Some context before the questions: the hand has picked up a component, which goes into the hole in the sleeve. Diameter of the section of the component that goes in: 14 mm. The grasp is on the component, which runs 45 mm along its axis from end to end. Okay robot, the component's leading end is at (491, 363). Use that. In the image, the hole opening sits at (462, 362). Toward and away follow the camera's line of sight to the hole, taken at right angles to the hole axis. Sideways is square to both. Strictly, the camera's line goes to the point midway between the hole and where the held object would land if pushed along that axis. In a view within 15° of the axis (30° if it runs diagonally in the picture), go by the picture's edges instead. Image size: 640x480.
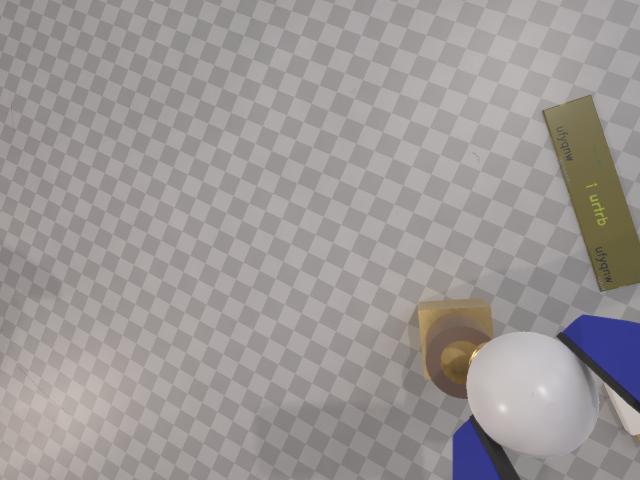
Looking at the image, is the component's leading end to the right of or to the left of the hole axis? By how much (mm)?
8 mm right
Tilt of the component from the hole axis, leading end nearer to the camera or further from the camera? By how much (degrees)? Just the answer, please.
1° further
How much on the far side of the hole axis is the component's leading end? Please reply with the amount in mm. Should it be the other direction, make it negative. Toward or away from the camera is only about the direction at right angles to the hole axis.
-1
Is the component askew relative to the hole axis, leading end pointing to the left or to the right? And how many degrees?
9° left
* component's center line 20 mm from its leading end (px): (513, 380)
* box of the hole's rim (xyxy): [440, 341, 486, 384]
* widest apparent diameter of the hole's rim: 46 px
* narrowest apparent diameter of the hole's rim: 42 px
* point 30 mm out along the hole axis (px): (472, 393)
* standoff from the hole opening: 12 mm
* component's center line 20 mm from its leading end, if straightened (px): (502, 384)
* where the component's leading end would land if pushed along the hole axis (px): (485, 353)
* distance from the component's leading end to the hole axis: 8 mm
